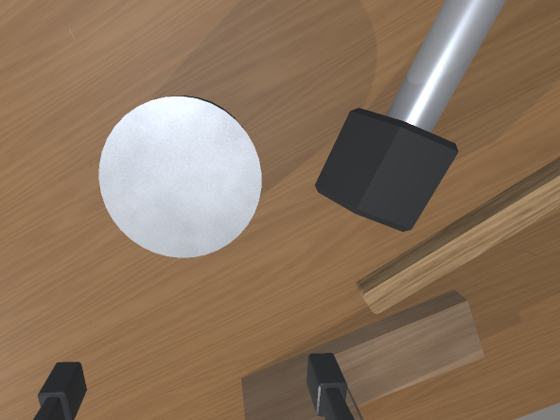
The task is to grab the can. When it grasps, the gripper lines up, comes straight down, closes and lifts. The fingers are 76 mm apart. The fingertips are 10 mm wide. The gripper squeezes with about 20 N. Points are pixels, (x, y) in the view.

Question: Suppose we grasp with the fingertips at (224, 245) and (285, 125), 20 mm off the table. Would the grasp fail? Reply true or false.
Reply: true
